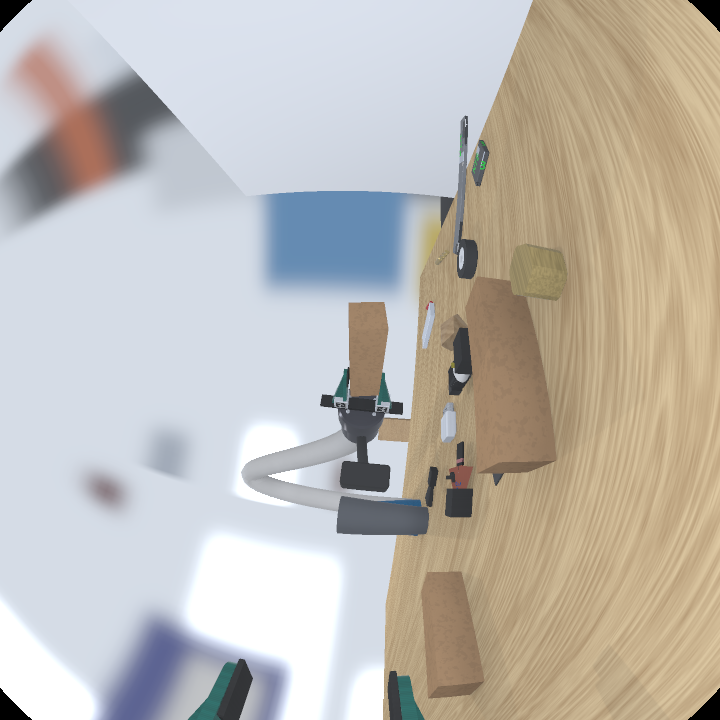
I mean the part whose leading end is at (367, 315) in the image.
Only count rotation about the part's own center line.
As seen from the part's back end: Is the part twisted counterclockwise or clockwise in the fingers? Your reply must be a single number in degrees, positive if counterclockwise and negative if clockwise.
-9
